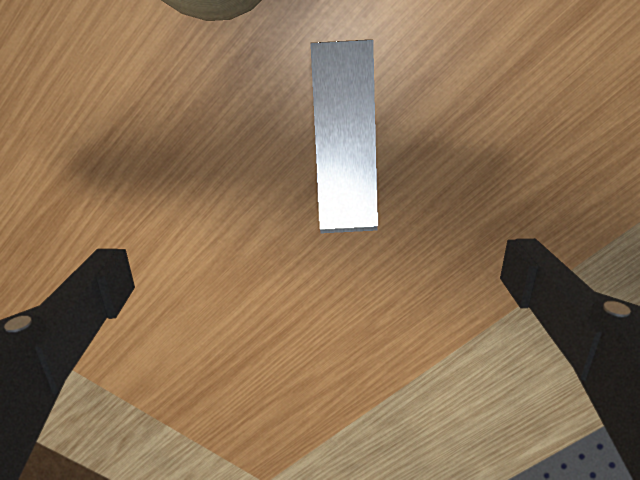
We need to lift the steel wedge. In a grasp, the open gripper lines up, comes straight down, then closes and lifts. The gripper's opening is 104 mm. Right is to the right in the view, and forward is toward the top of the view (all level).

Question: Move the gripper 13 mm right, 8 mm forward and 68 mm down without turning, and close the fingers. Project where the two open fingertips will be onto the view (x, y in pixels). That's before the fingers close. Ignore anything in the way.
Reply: [218, 163] and [475, 157]

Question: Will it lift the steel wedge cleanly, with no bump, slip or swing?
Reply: Yes.
